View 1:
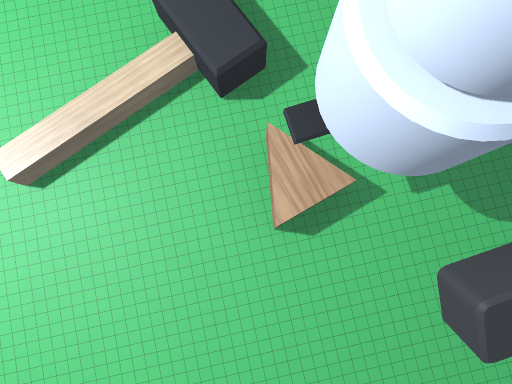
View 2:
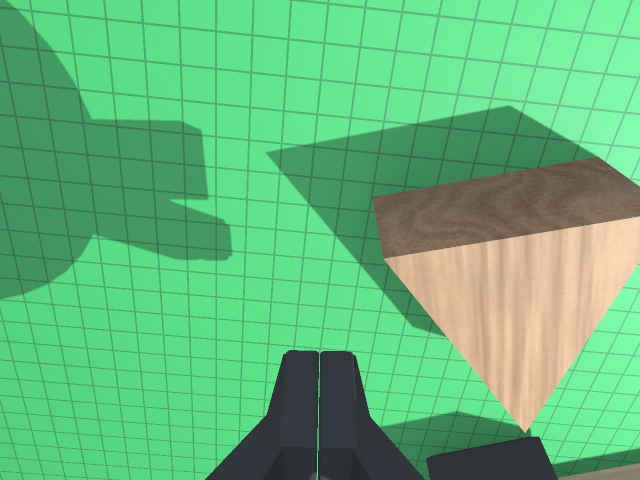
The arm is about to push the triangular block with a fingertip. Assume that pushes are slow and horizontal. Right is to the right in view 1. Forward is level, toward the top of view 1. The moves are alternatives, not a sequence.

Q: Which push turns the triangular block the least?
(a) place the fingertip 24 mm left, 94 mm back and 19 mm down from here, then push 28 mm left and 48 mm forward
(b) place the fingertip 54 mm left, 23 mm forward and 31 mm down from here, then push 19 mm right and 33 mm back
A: (b)

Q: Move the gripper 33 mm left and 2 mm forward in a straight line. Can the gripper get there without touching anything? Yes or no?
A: Yes

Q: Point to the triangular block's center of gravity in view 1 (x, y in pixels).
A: (297, 180)

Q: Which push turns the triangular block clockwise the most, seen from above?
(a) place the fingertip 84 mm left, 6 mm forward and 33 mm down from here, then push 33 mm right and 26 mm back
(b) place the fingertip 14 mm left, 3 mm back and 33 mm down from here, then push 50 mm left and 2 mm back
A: (a)

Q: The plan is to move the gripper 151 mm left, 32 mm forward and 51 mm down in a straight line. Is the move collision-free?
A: No
